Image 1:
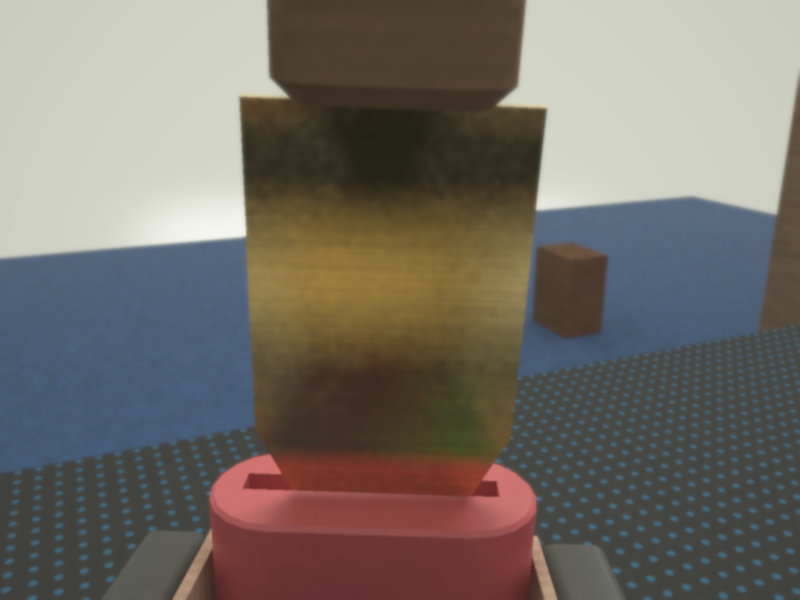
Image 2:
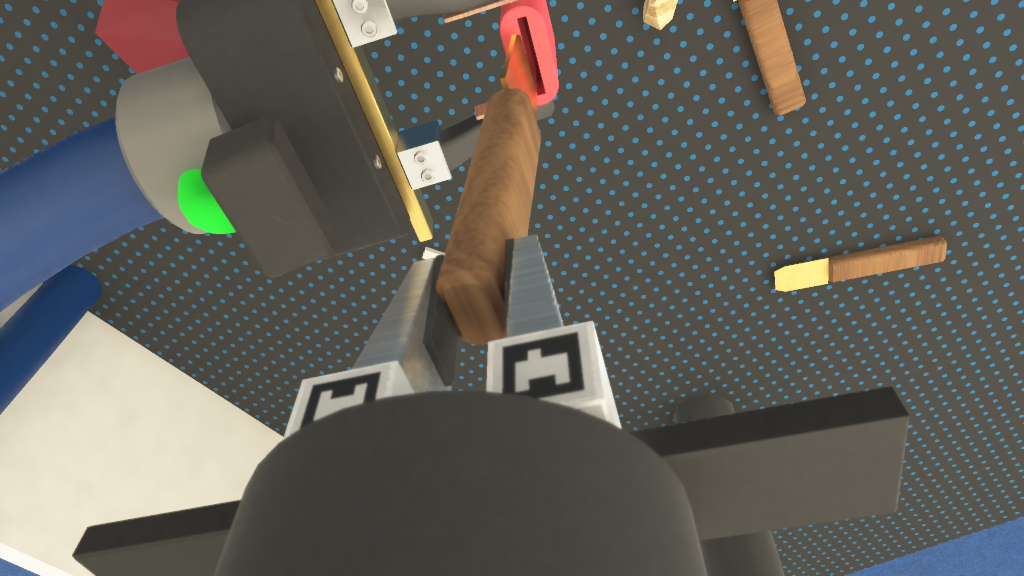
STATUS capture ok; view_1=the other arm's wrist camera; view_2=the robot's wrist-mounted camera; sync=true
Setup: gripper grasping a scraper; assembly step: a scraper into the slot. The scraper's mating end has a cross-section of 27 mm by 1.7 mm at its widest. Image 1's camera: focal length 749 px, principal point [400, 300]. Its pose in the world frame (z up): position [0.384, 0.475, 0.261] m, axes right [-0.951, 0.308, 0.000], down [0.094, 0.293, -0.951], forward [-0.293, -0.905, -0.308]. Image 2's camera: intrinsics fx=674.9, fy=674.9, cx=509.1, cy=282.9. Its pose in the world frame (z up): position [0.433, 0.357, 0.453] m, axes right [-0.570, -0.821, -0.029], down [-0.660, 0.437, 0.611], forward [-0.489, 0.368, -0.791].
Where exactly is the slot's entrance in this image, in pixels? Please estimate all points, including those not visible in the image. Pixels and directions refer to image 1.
[371, 484]
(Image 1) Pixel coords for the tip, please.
[381, 491]
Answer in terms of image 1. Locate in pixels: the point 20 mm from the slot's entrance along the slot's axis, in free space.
[373, 318]
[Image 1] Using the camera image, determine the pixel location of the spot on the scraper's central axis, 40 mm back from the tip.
[392, 124]
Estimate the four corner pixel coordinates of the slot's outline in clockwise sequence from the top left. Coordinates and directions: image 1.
[248, 473], [496, 481], [499, 497], [242, 488]
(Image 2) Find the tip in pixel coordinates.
[527, 62]
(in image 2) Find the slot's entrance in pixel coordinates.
[531, 57]
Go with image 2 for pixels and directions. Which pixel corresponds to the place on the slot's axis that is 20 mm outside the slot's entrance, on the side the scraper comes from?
[532, 79]
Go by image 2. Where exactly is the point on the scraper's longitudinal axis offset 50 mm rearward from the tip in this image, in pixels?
[512, 131]
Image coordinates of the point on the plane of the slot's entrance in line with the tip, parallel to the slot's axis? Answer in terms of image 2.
[527, 62]
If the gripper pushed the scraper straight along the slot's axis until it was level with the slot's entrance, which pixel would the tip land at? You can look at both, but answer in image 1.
[381, 495]
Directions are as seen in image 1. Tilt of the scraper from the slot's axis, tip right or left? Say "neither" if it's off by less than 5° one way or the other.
neither
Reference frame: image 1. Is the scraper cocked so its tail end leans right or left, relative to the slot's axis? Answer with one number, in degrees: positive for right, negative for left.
1
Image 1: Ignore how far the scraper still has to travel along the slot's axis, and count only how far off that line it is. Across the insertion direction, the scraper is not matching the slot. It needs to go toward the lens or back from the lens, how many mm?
Back from the lens, 2 mm.
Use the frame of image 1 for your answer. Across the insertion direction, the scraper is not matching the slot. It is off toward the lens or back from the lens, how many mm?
Toward the lens, 2 mm.
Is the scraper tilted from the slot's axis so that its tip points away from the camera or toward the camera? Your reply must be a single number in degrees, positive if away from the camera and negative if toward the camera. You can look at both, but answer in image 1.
5
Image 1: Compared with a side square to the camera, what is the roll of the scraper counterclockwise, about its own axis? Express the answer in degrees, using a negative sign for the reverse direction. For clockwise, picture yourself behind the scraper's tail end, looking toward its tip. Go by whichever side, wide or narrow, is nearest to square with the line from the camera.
-1
